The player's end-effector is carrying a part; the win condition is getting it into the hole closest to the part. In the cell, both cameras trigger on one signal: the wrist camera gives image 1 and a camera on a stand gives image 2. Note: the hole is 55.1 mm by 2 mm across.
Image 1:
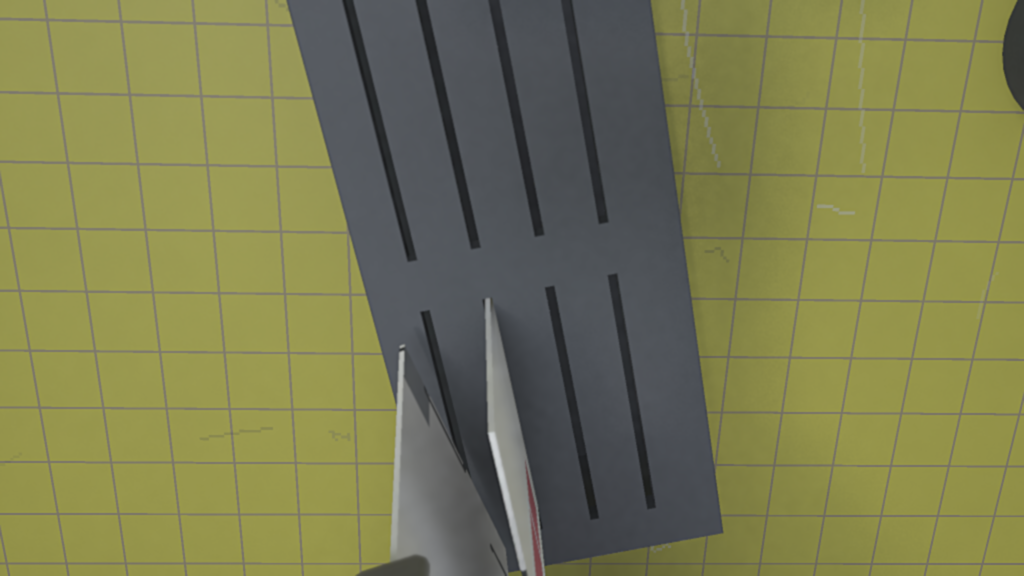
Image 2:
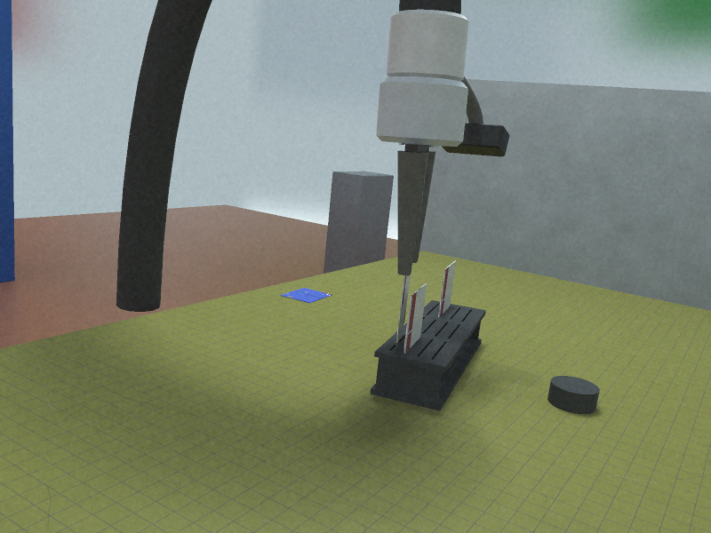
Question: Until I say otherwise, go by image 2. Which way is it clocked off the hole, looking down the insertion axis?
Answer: Counterclockwise
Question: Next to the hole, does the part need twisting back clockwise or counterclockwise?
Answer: clockwise
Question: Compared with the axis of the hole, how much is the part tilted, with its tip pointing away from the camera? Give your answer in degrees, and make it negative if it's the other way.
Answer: 7
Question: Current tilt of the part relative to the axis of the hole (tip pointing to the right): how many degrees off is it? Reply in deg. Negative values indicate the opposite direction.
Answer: 0
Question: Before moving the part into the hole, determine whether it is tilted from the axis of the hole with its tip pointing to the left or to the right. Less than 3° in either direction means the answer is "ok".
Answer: ok
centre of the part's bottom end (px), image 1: (456, 453)
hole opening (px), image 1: (454, 431)
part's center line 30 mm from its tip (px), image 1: (461, 560)
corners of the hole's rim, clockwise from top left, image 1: (420, 313), (430, 311), (486, 537), (477, 539)
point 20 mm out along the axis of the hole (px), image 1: (452, 484)
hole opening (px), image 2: (398, 341)
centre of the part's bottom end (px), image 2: (400, 332)
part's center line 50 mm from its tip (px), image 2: (406, 280)
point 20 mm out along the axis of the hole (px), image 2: (401, 320)
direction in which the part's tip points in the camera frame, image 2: [-0.09, 0.94, 0.32]
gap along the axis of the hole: 8.7 mm
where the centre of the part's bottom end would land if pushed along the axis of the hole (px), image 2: (399, 341)
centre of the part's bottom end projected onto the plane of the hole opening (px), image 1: (456, 431)
